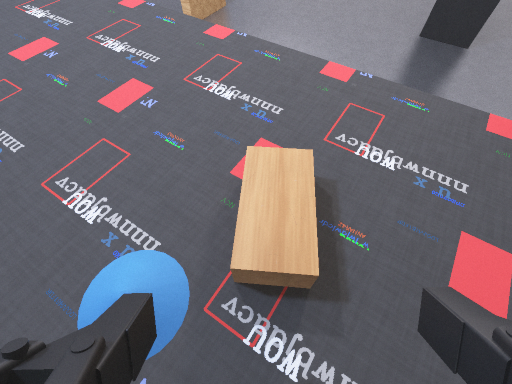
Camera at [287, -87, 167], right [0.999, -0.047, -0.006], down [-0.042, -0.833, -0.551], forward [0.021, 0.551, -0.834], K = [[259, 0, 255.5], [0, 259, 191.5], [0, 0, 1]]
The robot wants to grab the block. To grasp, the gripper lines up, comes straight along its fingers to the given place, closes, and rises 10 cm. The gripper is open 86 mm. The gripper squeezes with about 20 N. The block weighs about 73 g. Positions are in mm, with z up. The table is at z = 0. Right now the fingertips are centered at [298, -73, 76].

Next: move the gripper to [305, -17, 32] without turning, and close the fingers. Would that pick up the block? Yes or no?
Yes

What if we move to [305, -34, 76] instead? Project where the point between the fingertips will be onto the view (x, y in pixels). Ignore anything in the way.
[293, 206]

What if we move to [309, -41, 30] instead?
[294, 259]

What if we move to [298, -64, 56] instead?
[280, 294]

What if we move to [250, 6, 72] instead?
[173, 146]

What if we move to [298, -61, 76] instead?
[283, 274]

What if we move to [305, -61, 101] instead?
[319, 244]

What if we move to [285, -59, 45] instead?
[250, 290]
